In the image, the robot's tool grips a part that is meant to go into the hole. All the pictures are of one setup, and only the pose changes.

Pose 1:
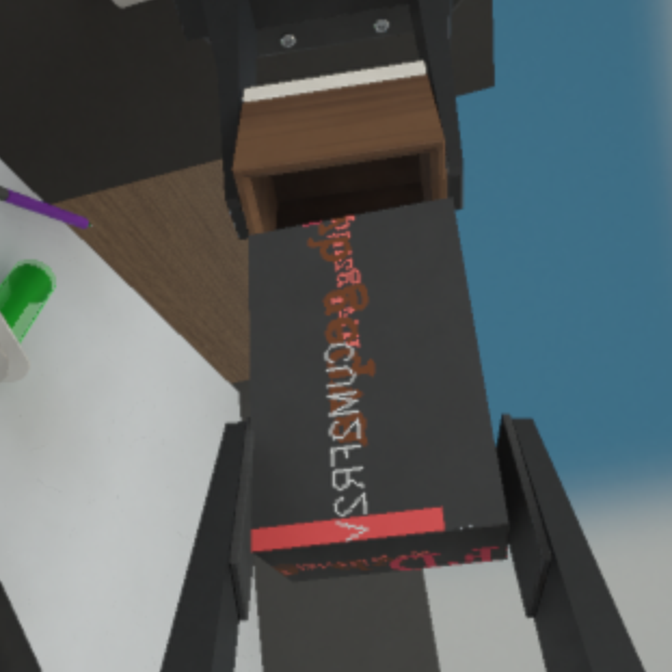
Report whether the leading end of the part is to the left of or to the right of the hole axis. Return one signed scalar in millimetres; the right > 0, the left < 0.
2.3

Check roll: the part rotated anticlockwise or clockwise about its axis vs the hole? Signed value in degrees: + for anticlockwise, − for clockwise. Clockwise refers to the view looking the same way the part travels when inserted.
4

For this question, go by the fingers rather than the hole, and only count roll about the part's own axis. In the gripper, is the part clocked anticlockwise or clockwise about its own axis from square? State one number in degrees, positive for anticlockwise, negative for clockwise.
11

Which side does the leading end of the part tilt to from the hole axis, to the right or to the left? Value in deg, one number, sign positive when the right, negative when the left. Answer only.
-1

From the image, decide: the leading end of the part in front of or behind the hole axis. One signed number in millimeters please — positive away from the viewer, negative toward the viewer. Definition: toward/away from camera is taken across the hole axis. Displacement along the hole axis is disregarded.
-12.6

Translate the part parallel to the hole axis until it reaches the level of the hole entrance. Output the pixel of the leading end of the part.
[352, 172]

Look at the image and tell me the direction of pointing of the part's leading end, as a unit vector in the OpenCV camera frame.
[-0.06, -0.89, 0.44]

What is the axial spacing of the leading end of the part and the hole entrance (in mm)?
33.1

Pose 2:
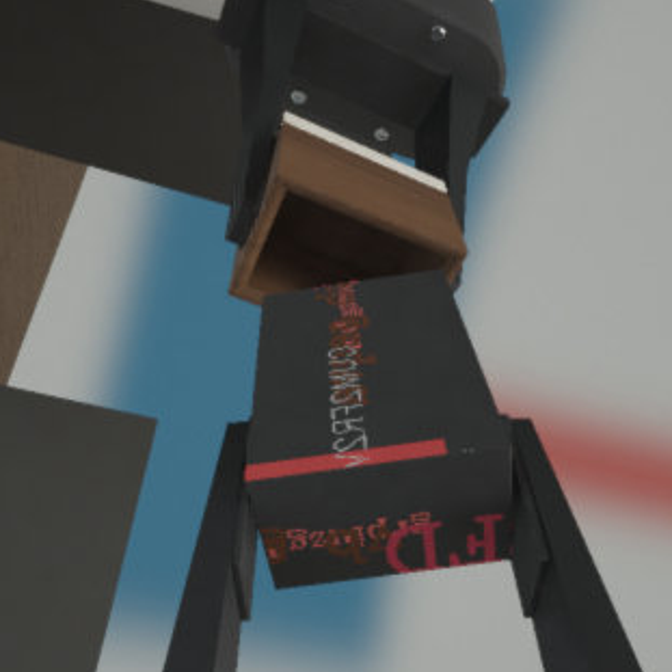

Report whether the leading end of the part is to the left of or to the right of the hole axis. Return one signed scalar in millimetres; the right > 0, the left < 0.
2.1

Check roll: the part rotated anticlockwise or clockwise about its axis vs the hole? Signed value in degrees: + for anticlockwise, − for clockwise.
32

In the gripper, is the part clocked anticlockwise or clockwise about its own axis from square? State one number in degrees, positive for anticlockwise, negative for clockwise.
8

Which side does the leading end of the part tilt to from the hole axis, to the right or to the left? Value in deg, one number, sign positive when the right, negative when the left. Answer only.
-1

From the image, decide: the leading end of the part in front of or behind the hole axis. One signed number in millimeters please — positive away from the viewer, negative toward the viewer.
3.3

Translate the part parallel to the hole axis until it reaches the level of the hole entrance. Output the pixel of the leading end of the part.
[355, 286]

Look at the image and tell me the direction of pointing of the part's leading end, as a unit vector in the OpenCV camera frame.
[-0.03, -0.55, 0.83]

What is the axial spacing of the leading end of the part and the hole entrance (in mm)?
20.2

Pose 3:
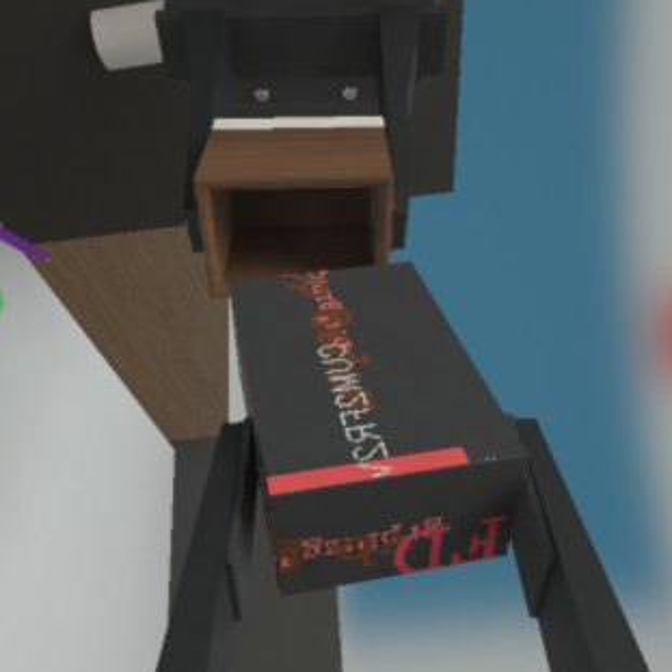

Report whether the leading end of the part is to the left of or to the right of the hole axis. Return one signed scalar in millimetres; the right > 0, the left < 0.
7.2

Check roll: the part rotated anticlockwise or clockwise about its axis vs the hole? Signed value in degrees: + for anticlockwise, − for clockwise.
0

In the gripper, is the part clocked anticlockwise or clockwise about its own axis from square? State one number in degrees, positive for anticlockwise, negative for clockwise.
0

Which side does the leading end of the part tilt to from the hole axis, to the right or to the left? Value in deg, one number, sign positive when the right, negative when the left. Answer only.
-12

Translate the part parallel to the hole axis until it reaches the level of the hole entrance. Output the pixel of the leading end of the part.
[323, 241]

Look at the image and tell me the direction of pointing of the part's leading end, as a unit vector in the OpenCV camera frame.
[-0.20, -0.61, 0.77]

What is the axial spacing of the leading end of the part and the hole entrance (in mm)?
37.7

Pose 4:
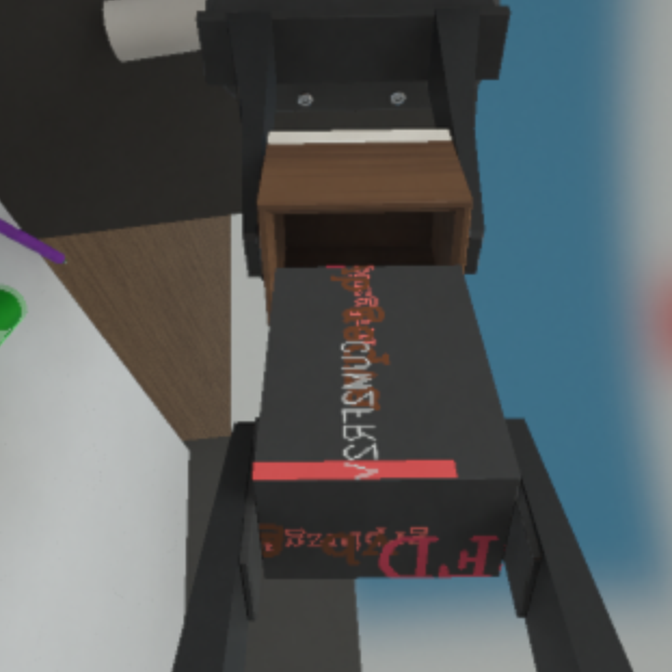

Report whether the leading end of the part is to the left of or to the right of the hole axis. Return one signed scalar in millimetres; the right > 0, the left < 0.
0.0

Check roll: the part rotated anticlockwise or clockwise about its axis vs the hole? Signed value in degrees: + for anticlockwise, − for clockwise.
0

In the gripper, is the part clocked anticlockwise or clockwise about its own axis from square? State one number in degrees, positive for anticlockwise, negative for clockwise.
0

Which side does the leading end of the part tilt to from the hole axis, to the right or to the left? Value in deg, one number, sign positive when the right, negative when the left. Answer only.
0

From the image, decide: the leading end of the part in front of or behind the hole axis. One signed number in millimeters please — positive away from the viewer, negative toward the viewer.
0.0

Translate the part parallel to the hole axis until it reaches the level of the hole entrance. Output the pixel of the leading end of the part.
[363, 267]

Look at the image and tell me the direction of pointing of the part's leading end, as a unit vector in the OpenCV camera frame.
[0.00, -0.64, 0.77]

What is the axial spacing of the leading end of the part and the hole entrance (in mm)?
20.5

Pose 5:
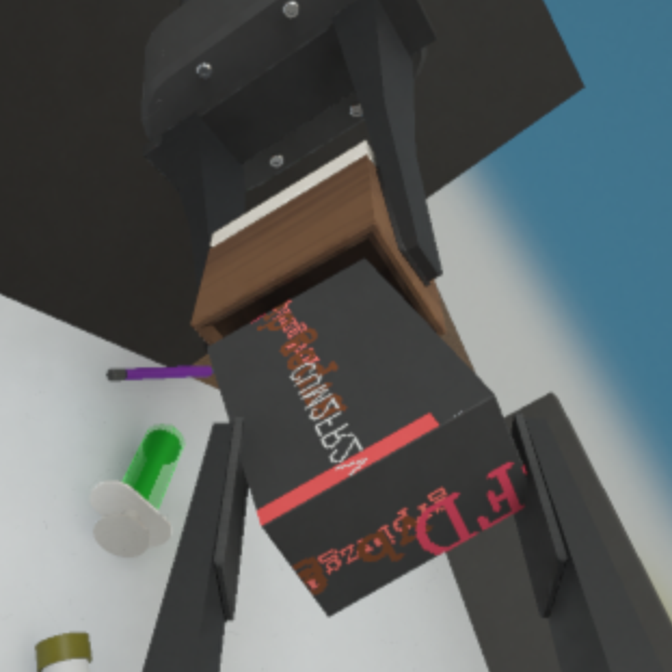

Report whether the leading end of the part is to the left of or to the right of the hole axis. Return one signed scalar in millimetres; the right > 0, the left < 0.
-2.4

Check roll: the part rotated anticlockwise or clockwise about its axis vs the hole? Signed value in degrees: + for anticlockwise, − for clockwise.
-8

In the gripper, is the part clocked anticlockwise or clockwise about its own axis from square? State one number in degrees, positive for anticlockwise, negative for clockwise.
24

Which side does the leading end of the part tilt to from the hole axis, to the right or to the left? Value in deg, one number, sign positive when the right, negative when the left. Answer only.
-15

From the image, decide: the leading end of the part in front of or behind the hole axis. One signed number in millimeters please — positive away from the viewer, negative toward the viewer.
-0.6

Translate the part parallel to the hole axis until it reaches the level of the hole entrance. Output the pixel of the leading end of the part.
[309, 327]

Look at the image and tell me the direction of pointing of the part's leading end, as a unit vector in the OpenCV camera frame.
[-0.27, -0.47, 0.84]

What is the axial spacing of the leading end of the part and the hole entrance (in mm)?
6.8

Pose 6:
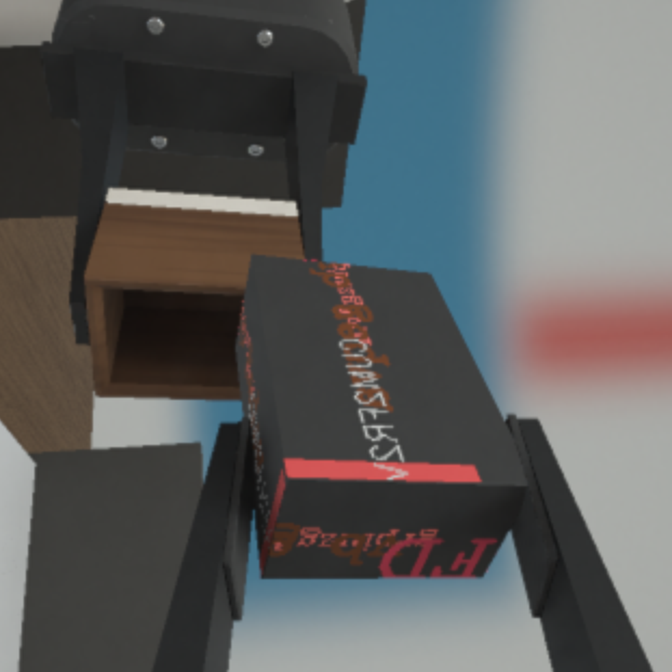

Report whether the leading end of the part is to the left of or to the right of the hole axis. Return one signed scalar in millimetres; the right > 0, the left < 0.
31.4

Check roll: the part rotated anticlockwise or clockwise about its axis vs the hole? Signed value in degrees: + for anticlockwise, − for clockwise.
-5

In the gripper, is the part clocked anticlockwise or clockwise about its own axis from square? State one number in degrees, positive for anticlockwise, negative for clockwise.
-13

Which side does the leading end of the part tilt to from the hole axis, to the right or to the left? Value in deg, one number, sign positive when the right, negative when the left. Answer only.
-3

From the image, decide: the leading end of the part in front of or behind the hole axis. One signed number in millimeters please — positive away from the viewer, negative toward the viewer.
-13.4

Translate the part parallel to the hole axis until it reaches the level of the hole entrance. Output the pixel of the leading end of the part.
[328, 291]

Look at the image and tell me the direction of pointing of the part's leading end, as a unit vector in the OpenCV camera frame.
[-0.16, -0.65, 0.74]

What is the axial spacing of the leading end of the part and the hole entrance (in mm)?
7.8

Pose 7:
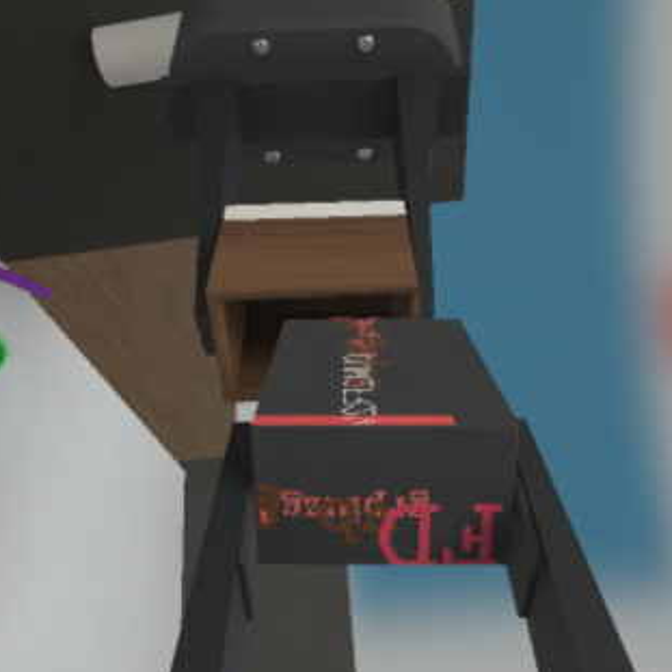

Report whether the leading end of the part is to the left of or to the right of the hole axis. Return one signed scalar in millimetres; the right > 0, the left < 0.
13.5

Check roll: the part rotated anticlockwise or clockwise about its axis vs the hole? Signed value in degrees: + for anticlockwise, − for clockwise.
-1

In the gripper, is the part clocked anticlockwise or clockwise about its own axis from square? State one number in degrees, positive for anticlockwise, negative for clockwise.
0

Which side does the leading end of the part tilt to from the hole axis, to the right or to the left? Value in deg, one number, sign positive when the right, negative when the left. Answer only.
1

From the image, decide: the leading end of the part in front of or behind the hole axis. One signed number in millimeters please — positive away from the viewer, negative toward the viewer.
-2.1

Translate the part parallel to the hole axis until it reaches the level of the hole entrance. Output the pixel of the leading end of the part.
[369, 340]

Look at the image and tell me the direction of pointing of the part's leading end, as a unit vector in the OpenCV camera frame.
[0.03, -0.35, 0.94]

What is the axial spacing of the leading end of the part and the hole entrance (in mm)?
11.6

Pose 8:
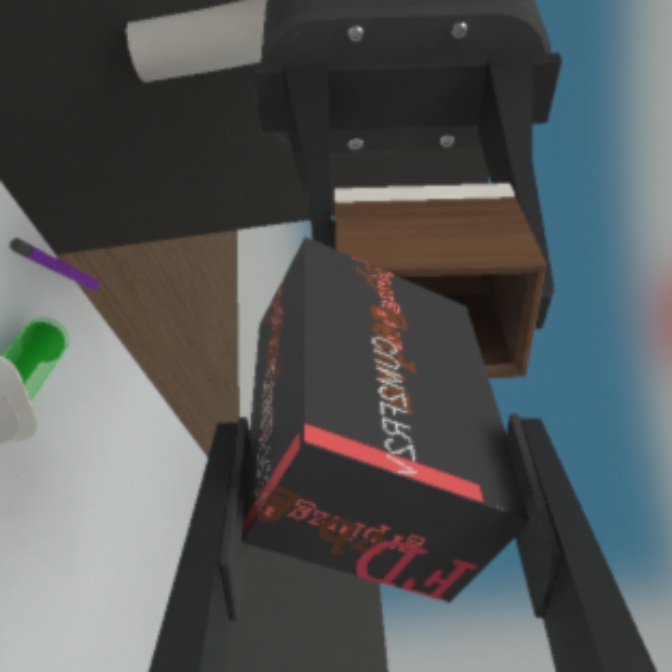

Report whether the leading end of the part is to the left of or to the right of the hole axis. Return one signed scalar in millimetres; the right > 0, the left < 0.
-17.2

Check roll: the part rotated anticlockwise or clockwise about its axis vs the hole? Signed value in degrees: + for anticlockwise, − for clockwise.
-28

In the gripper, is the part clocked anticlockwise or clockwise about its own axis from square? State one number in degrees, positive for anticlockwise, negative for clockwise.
-27

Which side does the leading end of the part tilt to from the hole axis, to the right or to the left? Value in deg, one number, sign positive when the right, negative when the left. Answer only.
-1

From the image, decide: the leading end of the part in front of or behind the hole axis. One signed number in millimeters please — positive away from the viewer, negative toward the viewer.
-17.1

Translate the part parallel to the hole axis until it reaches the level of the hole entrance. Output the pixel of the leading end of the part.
[359, 280]

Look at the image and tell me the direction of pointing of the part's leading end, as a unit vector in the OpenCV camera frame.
[-0.02, -0.63, 0.78]

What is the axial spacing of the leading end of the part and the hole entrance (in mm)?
15.1
